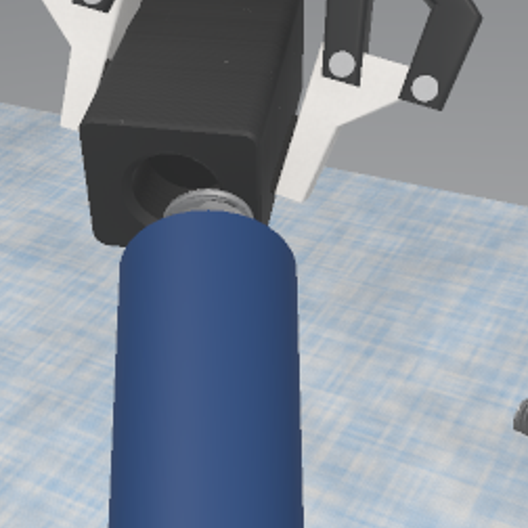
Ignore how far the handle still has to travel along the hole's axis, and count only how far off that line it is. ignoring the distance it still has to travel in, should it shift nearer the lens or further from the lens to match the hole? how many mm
further from the lens, 4.6 mm
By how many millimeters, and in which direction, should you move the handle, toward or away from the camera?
4.6 mm away from the camera
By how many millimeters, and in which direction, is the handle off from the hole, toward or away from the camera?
4.6 mm toward the camera
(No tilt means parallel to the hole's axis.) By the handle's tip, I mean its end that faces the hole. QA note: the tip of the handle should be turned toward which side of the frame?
Right
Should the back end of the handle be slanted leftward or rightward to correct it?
It should be slanted leftward.
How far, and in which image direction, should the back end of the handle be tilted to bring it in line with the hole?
12° to the left
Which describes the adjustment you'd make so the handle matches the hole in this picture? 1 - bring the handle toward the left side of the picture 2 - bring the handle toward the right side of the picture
1
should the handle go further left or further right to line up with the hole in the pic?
further left
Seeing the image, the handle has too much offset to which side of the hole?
The right
